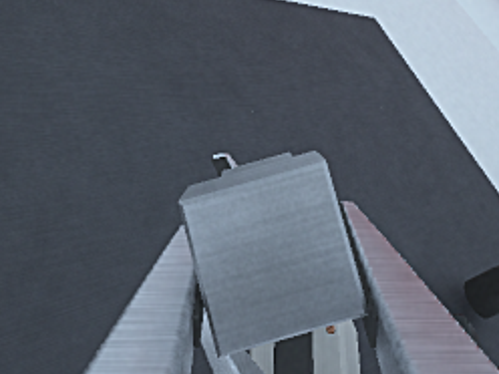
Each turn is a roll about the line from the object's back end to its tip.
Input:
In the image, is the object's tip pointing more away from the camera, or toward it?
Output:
away
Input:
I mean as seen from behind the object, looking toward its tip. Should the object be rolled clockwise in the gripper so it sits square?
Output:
yes
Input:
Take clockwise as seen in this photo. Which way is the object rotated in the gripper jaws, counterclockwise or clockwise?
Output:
counterclockwise
